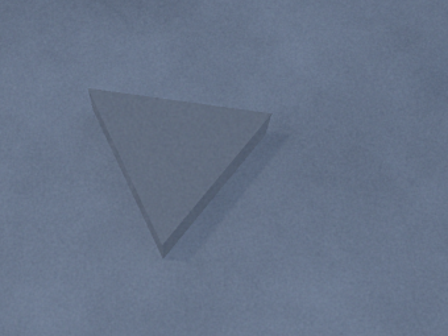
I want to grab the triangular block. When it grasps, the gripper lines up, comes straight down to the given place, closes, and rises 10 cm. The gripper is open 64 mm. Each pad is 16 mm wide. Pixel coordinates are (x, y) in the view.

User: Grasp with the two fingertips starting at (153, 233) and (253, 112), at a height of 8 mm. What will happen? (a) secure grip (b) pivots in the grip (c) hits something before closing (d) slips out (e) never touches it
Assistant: c
